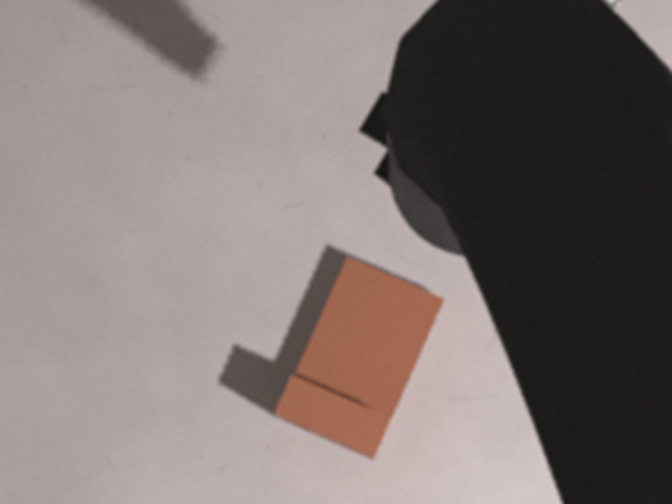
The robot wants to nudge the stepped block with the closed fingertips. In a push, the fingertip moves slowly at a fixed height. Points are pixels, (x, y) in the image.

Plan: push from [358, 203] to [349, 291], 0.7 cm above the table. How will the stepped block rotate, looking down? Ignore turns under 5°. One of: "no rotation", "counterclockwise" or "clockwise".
no rotation
